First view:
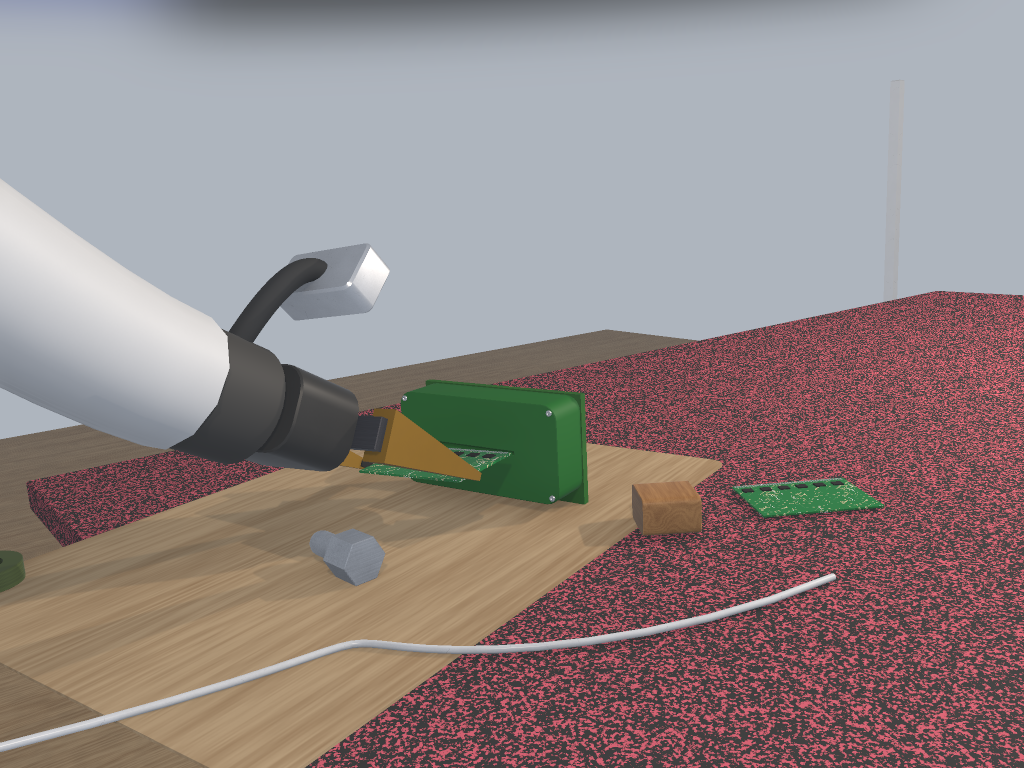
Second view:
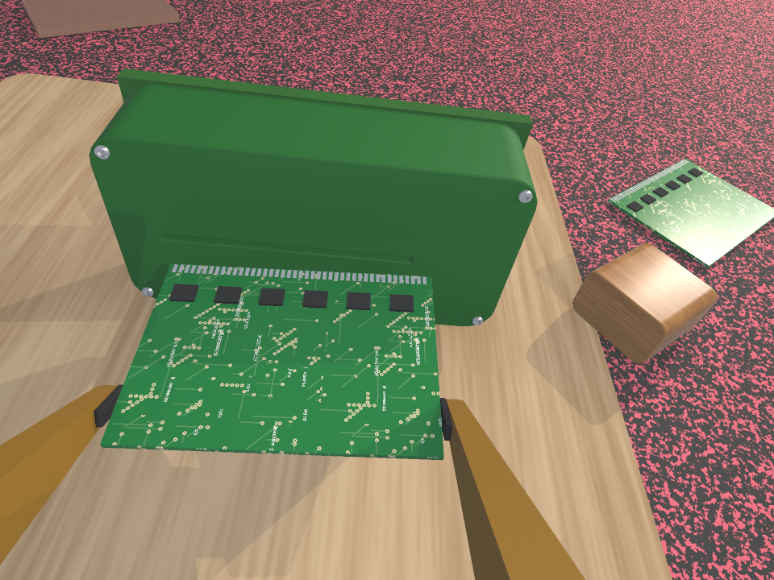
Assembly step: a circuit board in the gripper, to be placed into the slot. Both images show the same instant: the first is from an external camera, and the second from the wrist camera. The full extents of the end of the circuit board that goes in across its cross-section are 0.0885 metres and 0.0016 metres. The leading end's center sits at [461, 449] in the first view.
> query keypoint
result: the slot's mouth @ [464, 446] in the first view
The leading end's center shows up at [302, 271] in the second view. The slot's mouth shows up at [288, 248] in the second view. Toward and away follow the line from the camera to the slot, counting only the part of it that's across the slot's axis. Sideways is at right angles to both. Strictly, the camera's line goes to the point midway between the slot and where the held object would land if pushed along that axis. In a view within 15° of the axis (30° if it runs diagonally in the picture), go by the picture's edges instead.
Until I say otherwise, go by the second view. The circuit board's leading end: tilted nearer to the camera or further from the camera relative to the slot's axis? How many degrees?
1° nearer
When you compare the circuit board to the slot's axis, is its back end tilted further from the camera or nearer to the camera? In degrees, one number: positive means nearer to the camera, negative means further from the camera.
-1
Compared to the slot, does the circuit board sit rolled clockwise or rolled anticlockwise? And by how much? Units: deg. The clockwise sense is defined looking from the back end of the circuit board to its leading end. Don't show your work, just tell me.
3° anticlockwise
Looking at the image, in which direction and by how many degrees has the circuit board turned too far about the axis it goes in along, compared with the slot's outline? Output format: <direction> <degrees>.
counterclockwise 3
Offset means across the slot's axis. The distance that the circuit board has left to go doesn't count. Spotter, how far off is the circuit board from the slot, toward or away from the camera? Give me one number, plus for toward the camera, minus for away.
+2.7 mm
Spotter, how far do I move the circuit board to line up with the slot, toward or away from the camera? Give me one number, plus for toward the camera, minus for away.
-2.7 mm
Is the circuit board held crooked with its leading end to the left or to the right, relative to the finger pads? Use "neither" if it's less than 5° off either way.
neither
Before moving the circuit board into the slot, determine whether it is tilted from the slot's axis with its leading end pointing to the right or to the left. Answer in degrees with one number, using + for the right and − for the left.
-1
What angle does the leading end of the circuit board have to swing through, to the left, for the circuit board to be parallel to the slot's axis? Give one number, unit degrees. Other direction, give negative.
-1
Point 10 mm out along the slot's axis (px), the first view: [456, 450]
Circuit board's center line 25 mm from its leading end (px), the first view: [441, 459]
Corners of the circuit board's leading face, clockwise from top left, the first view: [417, 445], [508, 452], [509, 454], [418, 447]
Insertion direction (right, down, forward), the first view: [0.55, -0.19, 0.81]
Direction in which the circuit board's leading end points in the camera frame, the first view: [0.54, -0.22, 0.81]
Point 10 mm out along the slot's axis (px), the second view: [283, 268]
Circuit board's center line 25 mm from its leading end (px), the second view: [293, 329]
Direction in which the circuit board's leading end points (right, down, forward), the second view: [0.01, -0.75, 0.66]
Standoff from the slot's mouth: 12.3 mm
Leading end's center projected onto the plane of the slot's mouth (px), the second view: [306, 247]
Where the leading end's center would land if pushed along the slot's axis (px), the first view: [471, 445]
